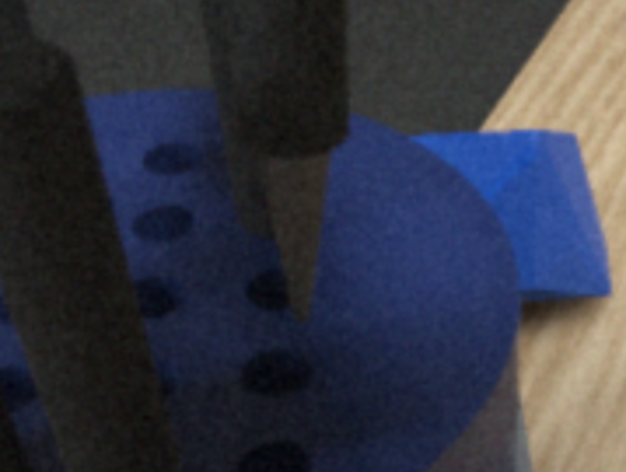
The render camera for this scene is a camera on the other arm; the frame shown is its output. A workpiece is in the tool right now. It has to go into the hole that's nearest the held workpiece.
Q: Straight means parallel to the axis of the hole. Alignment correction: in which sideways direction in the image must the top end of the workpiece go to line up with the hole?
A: Left
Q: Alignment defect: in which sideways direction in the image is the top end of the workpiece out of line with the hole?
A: Right
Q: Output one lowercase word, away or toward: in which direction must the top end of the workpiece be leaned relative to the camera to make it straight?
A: toward
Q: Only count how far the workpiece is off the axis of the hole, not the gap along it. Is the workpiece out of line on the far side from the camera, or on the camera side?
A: On the camera side, 1.7 mm.
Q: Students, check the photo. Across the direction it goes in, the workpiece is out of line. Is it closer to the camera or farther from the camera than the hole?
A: Closer
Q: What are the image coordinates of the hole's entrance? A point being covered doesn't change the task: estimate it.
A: (276, 372)
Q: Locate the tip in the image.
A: (302, 319)
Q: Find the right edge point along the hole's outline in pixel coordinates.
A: (312, 367)
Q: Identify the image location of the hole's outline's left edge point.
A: (241, 377)
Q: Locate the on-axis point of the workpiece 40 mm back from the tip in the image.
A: (290, 70)
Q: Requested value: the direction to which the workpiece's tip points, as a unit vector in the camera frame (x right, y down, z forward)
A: [-0.08, 0.77, 0.63]
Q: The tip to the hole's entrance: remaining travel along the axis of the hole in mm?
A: 11.8 mm
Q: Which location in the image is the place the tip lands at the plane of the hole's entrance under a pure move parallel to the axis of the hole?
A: (310, 375)
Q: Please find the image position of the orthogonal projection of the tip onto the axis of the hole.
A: (267, 316)
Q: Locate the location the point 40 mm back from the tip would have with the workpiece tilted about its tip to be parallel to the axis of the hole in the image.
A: (269, 86)
